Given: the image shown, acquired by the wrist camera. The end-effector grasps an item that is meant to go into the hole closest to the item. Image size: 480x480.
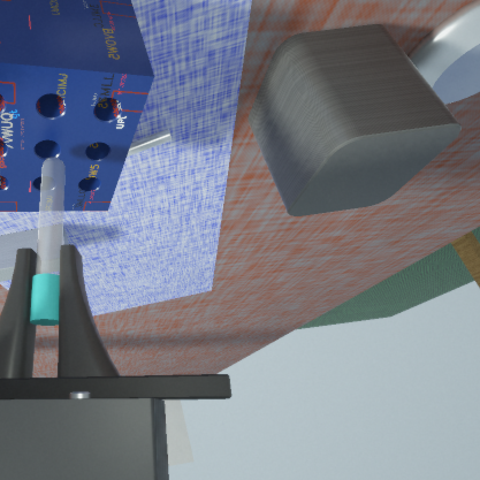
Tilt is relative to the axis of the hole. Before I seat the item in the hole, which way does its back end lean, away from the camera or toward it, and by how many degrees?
Away from the camera, by 6 degrees.
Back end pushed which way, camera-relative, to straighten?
Toward the camera.
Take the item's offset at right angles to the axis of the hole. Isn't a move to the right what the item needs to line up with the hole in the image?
No
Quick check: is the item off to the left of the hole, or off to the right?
It's off to the right.
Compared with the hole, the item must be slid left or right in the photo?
Left
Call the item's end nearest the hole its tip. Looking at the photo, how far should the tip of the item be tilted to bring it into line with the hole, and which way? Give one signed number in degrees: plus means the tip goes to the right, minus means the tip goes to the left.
-8°
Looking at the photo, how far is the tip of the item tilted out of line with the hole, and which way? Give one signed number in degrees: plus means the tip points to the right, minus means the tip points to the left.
8°
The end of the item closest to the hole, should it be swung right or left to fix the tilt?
It should be swung left.
